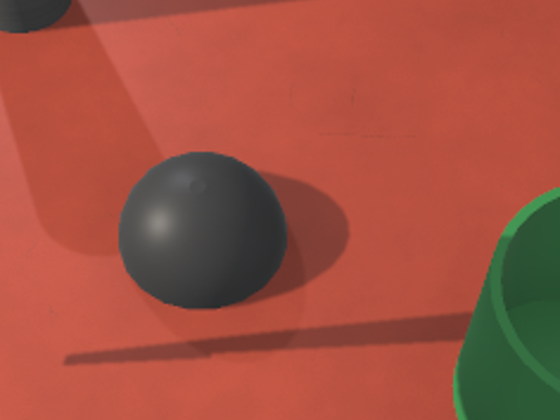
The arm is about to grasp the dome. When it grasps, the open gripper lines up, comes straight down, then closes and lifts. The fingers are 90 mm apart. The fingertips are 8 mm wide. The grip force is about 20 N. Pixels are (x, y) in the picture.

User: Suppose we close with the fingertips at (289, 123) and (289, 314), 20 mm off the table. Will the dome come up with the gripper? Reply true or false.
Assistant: false
